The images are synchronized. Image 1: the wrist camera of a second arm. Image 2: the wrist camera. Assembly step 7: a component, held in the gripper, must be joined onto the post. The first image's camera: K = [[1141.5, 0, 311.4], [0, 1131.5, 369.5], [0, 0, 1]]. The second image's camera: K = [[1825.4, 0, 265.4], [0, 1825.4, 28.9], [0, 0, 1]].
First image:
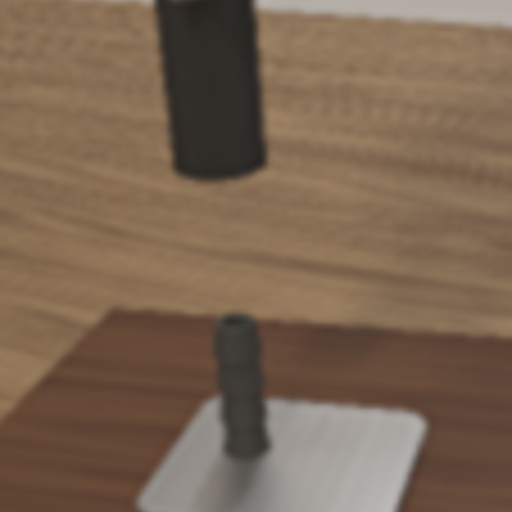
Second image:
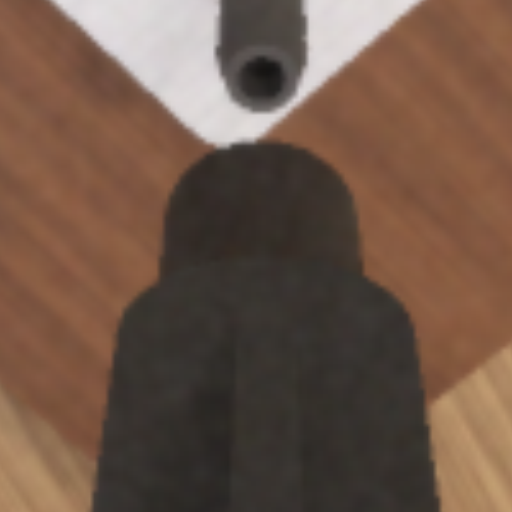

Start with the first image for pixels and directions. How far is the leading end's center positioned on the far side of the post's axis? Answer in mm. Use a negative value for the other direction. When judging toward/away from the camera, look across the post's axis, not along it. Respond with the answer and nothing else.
0
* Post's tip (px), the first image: (235, 321)
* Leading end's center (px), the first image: (220, 166)
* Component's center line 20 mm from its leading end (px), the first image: (207, 30)
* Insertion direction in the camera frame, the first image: [0.05, 0.88, 0.47]
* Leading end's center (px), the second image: (261, 225)
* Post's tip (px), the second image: (261, 79)
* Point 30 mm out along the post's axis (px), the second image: (261, 255)
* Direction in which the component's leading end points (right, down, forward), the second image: [0.00, -0.39, 0.92]
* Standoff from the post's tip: 26 mm
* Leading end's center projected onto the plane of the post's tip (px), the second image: (261, 79)
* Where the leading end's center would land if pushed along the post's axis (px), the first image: (235, 321)
